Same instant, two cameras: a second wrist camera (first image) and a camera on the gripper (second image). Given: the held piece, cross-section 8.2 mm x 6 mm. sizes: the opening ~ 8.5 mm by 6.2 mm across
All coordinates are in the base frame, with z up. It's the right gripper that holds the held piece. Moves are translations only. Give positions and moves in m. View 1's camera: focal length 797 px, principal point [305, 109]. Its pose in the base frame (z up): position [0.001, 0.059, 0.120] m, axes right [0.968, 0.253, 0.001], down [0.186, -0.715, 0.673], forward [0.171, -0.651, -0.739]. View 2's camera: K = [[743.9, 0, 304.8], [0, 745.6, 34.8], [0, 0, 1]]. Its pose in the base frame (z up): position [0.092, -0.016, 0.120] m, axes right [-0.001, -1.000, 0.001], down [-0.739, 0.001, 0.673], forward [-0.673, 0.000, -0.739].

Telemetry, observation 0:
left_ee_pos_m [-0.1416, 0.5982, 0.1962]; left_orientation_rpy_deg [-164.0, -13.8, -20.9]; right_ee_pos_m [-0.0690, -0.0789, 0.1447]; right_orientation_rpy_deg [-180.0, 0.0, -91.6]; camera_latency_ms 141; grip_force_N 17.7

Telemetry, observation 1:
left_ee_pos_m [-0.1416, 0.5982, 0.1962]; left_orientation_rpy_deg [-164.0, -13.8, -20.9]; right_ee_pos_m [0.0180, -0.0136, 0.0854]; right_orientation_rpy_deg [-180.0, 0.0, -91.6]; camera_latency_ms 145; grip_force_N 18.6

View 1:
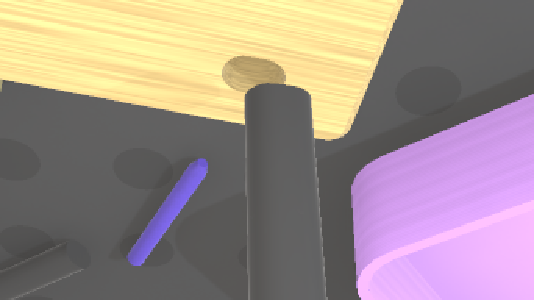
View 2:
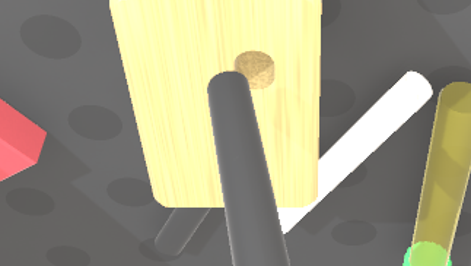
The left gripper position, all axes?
[-0.1416, 0.5982, 0.1962]
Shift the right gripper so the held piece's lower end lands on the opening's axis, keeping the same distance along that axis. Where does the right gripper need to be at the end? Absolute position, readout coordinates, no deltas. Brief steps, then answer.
Now at [0.0180, -0.0136, 0.0854]
Move by [-0.0027, -0.0032, 0.0000]
x: 0.0180 - 0.0027 = 0.0153
y: -0.0136 - 0.0032 = -0.0168
z: 0.0854 + 0.0000 = 0.0854
So: [0.0153, -0.0168, 0.0854]
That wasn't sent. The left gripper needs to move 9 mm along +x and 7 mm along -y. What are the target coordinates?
[-0.1326, 0.5912, 0.1962]
